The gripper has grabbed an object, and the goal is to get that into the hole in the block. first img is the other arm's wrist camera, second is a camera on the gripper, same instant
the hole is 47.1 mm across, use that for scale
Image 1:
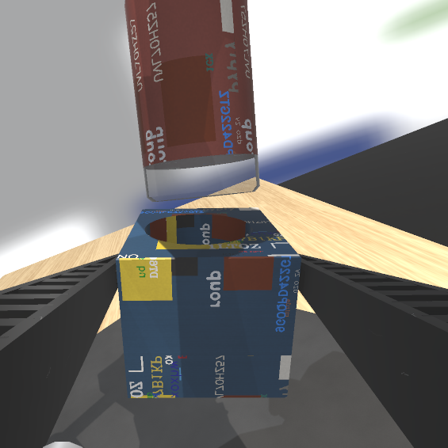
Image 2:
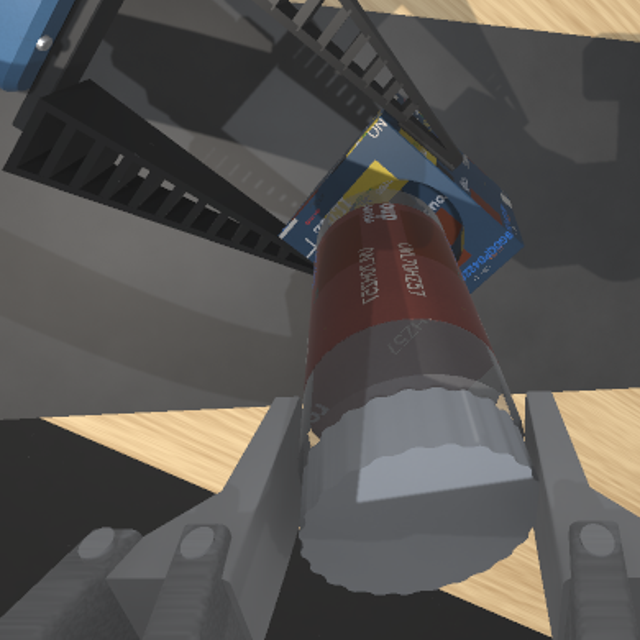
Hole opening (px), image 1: x=198, y=227
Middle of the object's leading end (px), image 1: x=203, y=196
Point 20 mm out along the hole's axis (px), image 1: x=197, y=181
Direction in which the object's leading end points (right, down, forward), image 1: [0.10, 0.98, 0.14]
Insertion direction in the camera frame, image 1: [0.02, 0.94, 0.33]
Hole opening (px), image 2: x=404, y=237
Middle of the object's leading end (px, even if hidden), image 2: x=381, y=245
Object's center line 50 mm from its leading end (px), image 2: x=395, y=335
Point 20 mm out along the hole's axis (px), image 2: x=399, y=261
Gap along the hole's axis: 15.1 mm
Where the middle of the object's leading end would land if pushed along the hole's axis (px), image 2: x=386, y=228
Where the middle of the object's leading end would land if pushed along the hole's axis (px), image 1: x=203, y=232
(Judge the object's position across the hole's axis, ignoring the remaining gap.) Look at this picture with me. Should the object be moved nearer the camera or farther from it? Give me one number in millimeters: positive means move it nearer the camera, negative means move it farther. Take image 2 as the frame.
-1.9 mm
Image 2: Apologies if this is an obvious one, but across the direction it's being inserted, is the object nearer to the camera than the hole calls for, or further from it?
nearer
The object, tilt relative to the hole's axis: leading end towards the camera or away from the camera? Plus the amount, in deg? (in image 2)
Towards, 1°
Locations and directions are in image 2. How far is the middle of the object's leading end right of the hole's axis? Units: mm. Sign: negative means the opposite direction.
-7.5
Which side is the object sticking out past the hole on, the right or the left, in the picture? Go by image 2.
left
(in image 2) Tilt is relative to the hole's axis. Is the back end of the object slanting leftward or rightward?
It slants rightward.
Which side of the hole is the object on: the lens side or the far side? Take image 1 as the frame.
the lens side
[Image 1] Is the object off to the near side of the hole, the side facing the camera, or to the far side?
near
